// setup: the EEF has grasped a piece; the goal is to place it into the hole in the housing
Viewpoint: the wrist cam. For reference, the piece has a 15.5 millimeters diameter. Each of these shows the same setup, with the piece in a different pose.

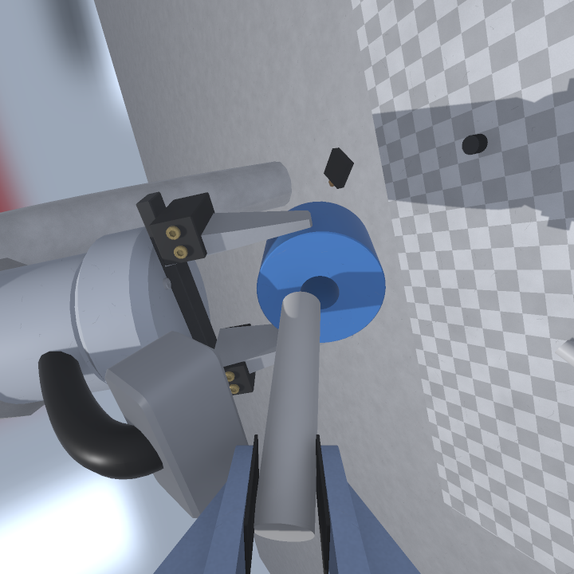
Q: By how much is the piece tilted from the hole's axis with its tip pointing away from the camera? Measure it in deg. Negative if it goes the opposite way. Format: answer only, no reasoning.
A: -13
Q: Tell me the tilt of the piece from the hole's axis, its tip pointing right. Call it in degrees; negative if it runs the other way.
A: 3
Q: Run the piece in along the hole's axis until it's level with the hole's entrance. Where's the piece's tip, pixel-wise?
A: (301, 293)
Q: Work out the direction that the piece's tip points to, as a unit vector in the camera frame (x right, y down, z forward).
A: [0.08, -0.68, 0.73]

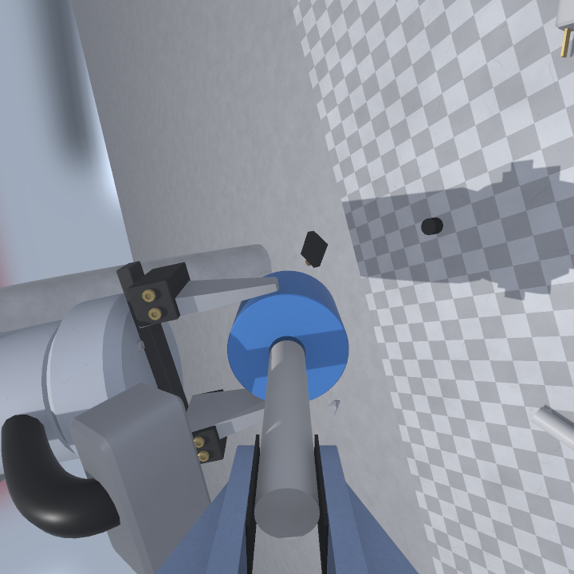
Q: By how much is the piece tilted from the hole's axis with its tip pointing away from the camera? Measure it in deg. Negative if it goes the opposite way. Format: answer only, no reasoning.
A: 0
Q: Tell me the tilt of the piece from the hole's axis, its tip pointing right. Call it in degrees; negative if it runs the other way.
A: 0
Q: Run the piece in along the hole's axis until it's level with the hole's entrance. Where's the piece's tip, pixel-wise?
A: (287, 353)
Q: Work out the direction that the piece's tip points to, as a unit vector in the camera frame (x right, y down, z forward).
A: [0.00, -0.29, 0.96]

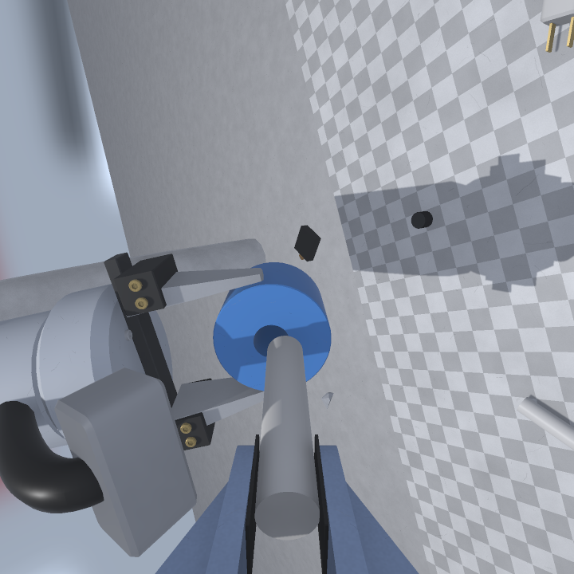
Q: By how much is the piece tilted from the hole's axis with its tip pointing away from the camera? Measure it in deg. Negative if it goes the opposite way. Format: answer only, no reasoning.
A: -2
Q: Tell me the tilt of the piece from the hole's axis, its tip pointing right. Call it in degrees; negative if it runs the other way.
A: 0
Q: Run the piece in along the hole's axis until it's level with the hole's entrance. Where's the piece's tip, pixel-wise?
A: (284, 342)
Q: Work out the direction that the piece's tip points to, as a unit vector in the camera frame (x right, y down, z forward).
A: [-0.01, -0.33, 0.94]

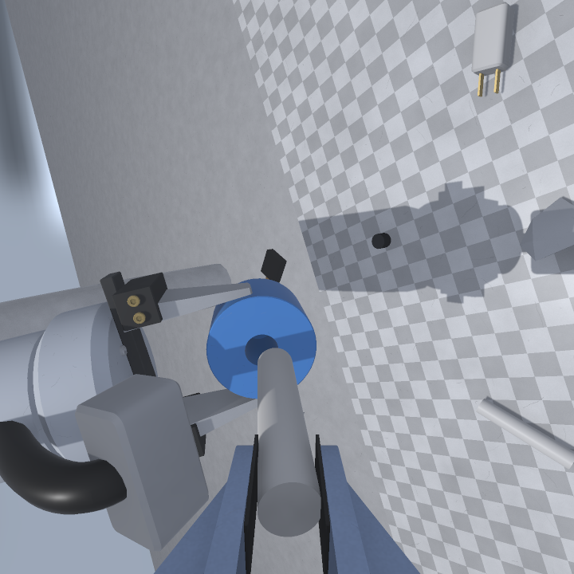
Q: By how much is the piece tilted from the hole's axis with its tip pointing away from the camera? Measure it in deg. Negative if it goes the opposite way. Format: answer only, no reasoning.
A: 0
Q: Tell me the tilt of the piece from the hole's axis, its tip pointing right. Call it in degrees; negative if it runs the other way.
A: 3
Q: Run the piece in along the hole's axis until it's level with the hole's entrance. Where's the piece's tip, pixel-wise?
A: (271, 346)
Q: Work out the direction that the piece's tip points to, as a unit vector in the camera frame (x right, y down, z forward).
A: [-0.08, -0.23, 0.97]

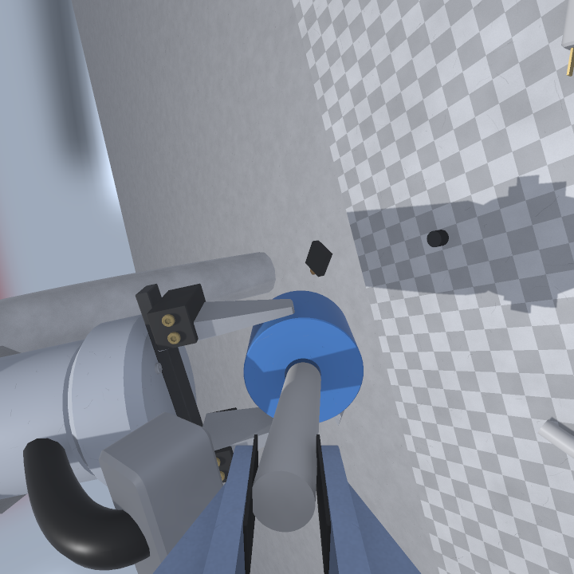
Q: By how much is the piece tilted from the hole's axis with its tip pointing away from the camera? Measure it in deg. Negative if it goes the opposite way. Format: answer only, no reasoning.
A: 10
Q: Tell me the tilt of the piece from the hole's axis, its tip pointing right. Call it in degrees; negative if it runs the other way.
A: 5
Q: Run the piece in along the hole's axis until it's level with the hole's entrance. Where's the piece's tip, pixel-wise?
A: (303, 375)
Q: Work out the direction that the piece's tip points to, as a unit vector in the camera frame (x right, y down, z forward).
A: [0.11, -0.12, 0.99]

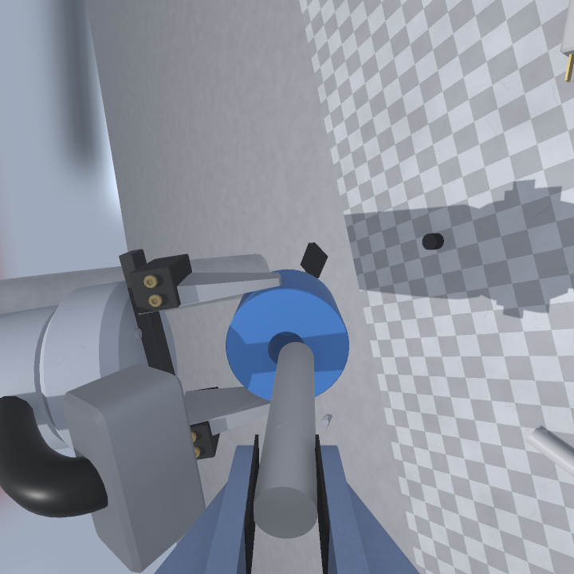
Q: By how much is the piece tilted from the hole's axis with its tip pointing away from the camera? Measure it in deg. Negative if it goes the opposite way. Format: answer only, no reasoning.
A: -2
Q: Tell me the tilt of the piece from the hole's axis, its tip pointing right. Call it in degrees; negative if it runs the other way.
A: 3
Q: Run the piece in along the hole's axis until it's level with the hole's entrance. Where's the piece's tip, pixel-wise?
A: (296, 357)
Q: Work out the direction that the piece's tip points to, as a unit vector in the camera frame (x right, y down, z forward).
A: [0.06, -0.28, 0.96]

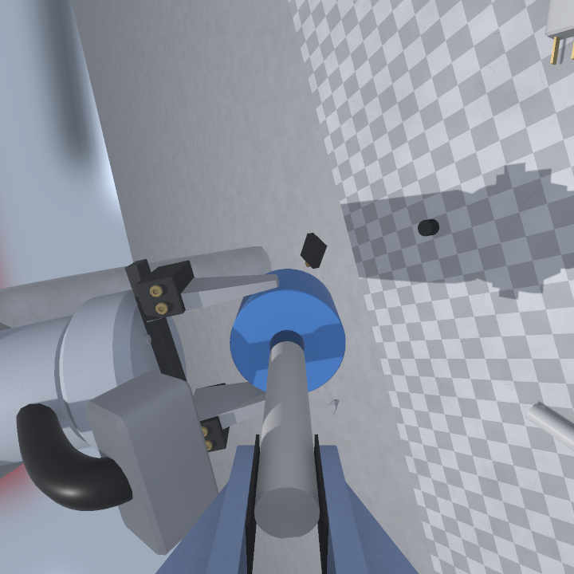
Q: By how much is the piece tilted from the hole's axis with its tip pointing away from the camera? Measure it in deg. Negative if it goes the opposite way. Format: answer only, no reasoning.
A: 0
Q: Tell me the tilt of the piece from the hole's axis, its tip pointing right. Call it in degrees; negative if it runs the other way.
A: 0
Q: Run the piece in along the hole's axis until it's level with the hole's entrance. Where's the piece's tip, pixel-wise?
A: (287, 346)
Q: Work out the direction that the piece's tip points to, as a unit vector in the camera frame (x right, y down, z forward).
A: [0.00, -0.29, 0.96]

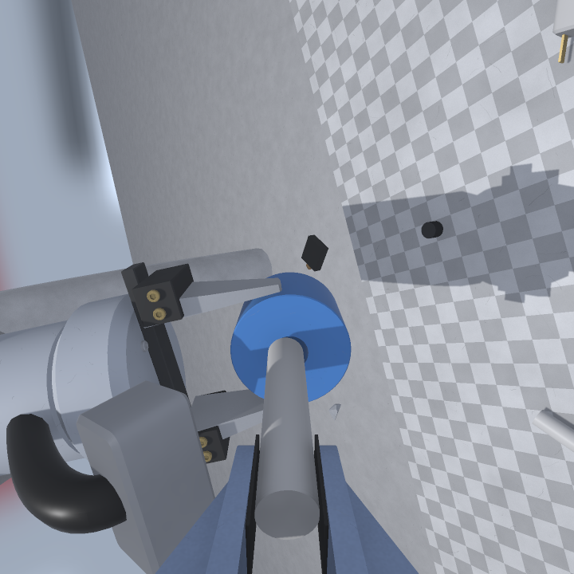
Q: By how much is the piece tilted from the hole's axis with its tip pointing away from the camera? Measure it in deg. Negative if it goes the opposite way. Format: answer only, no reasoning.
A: -2
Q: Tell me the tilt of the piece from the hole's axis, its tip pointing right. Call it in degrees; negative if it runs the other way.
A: 0
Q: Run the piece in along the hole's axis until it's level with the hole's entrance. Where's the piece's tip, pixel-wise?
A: (285, 349)
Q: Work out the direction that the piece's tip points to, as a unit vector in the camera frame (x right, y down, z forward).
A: [-0.01, -0.32, 0.95]
